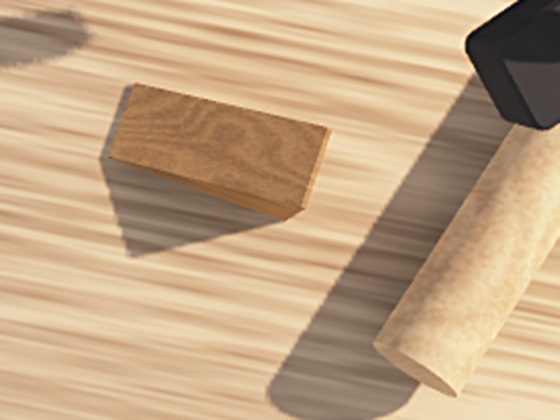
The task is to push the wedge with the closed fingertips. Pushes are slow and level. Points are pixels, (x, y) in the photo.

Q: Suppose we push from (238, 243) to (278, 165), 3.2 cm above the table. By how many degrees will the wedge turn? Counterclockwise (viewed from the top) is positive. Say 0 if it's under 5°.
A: 30

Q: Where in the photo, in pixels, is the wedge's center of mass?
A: (240, 156)
